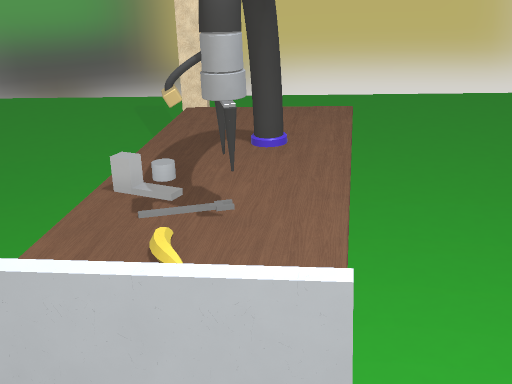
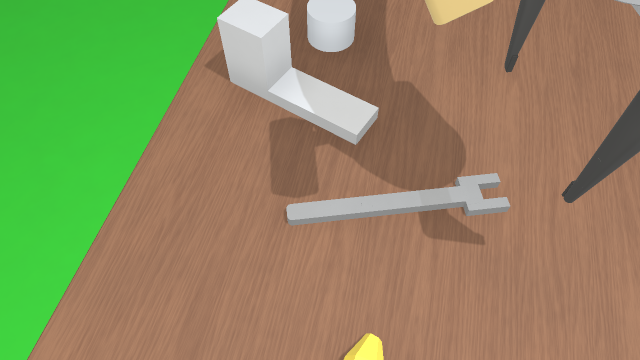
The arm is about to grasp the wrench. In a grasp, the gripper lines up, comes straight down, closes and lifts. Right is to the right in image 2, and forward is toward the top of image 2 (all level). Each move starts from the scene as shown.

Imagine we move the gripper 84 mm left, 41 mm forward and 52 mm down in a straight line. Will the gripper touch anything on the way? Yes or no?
No

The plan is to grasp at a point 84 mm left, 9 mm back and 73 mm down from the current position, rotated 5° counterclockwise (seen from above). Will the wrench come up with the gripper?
No

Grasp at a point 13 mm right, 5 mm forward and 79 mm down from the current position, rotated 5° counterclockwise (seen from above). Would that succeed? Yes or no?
No

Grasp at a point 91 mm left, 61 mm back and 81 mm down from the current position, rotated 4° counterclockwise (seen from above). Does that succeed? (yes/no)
no

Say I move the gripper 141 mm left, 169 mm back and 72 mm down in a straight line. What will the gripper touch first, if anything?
The banana

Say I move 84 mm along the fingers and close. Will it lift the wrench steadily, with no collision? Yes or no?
Yes

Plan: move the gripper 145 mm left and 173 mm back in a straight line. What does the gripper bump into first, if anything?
Nothing
